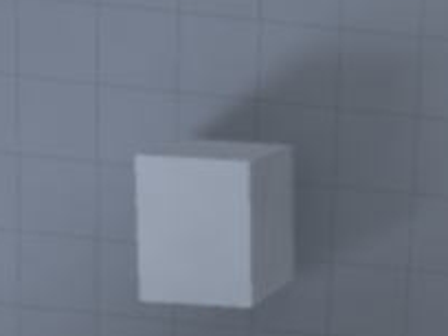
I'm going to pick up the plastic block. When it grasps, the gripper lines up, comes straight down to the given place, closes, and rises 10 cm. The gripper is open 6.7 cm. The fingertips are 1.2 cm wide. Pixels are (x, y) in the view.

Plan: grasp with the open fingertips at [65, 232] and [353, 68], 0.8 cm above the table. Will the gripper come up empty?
Yes
